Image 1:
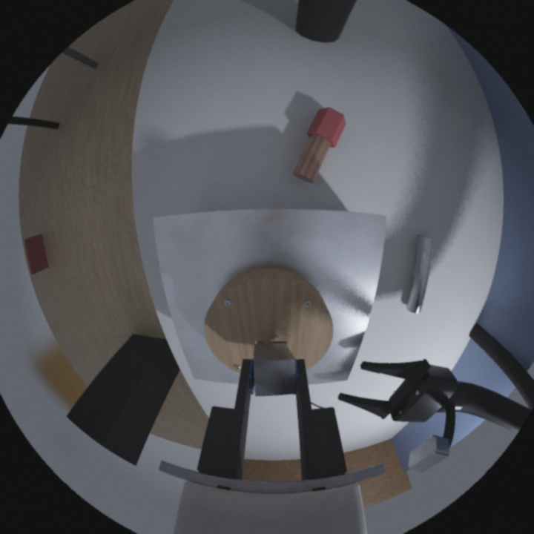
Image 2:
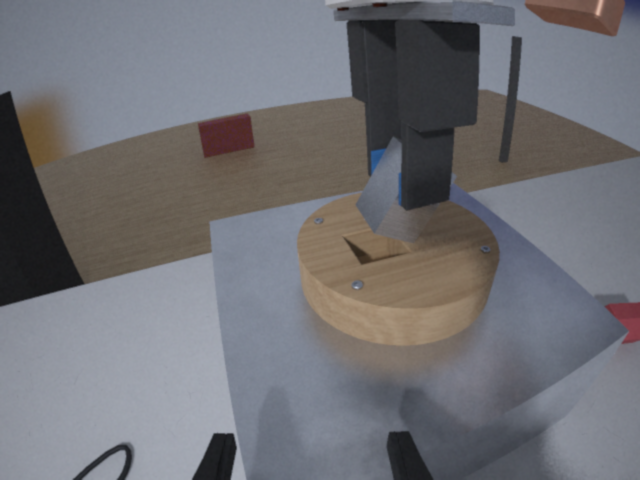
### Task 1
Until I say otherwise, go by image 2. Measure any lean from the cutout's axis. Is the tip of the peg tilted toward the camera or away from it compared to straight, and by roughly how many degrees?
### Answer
Toward the camera, 7°

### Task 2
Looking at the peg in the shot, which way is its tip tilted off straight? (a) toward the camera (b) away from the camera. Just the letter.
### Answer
a

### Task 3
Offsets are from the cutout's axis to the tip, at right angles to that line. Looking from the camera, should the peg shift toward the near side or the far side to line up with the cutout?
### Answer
Near side

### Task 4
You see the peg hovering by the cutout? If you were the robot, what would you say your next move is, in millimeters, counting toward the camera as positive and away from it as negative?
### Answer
+1.8 mm

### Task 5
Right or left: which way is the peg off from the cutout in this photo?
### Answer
It's off to the right.

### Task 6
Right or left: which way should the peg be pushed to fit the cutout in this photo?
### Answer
It should be pushed to the left.

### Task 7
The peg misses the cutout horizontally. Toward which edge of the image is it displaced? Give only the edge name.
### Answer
right

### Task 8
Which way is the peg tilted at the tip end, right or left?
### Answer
Left
